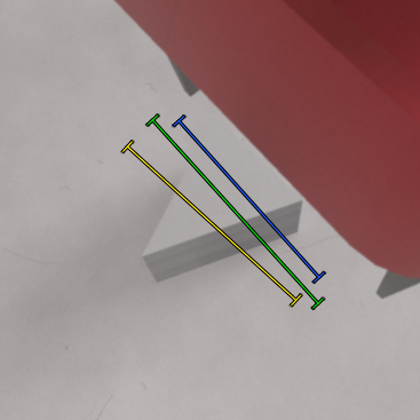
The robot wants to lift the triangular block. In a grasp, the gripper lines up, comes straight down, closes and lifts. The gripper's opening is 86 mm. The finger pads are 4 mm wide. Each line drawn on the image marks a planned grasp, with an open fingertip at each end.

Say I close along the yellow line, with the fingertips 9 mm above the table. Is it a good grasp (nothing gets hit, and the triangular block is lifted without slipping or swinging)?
Yes
